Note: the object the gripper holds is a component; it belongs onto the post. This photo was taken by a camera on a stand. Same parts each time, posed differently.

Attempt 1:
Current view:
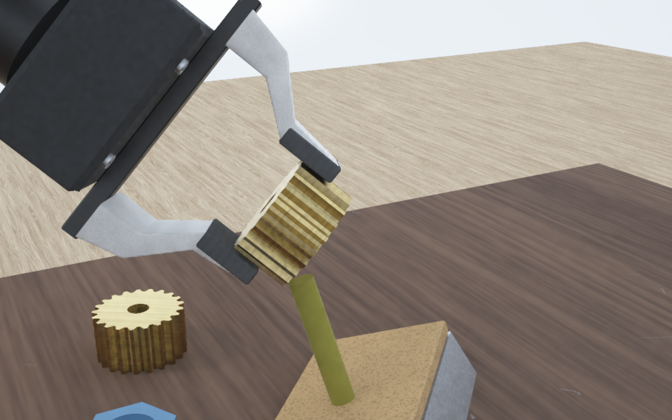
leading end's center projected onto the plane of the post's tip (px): [327, 272]

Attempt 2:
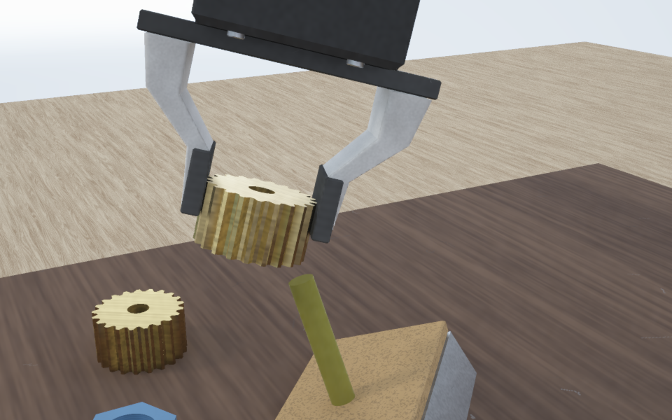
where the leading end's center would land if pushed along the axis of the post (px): [264, 292]

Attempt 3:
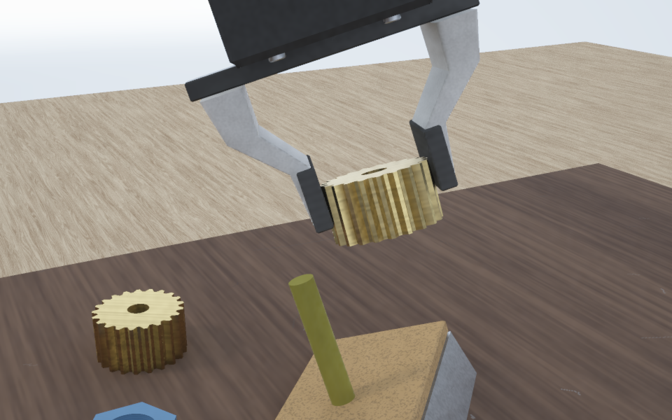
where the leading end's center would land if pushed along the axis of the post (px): [394, 246]

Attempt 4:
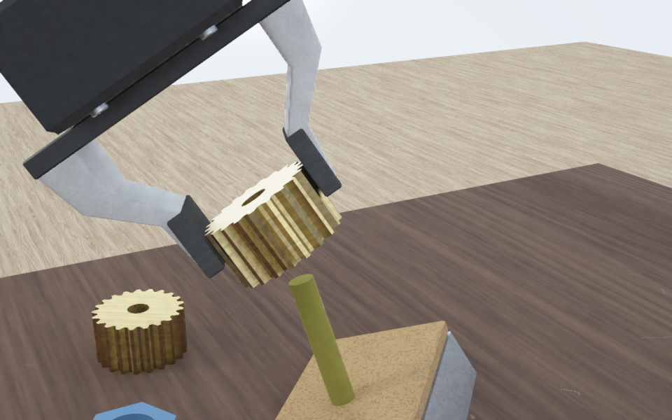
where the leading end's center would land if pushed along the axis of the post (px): [308, 297]

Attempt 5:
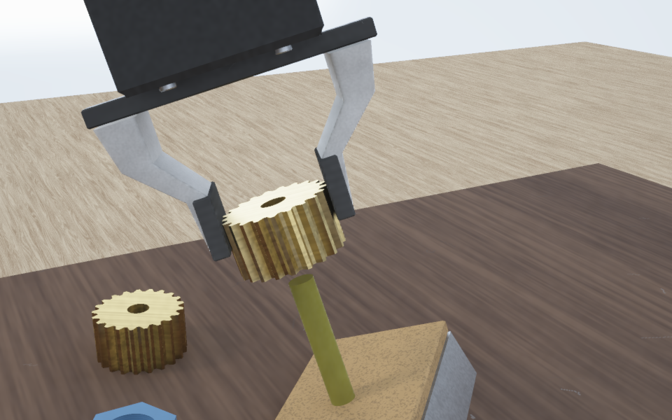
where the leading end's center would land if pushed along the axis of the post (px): [300, 276]

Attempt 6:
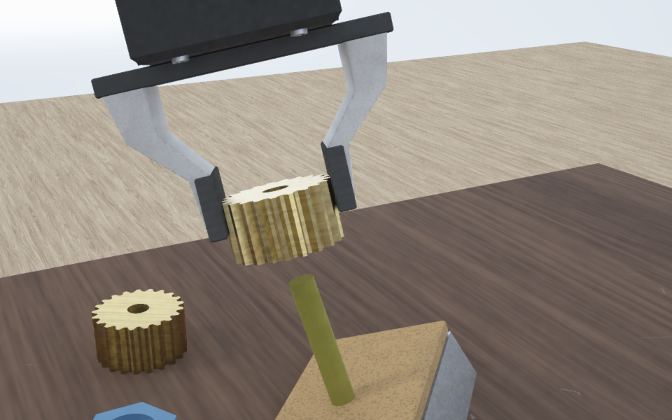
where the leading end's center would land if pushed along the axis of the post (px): [300, 279]
